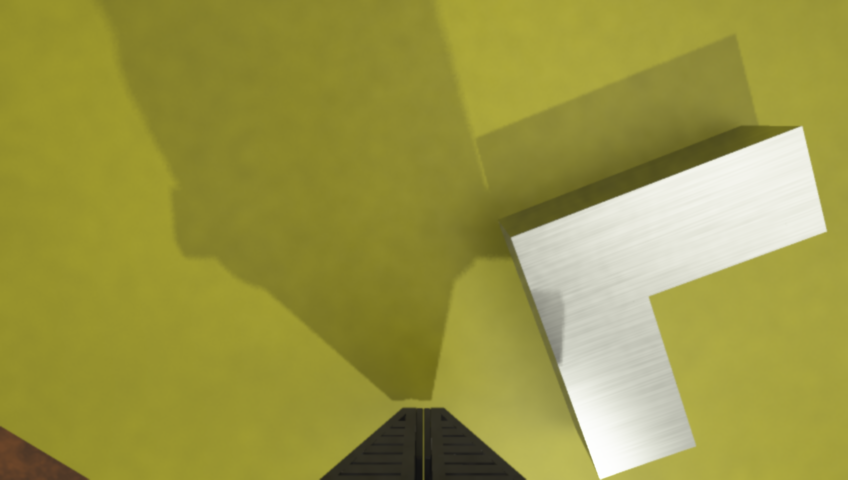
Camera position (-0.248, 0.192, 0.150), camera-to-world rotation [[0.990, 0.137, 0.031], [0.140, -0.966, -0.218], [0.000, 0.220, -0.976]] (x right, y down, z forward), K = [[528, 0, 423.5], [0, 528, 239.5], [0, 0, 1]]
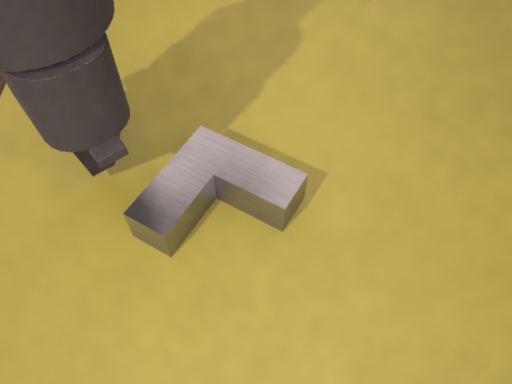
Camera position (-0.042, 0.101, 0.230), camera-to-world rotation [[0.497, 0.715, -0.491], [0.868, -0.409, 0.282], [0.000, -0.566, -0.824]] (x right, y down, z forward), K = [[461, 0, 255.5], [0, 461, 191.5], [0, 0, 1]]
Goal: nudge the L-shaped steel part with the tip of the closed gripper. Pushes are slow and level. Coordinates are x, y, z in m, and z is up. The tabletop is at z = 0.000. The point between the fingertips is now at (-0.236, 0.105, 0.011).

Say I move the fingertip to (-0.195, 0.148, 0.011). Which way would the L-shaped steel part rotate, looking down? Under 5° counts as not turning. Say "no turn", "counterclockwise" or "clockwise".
no turn

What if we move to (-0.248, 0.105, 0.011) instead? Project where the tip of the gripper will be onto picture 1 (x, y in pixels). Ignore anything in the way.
(380, 424)
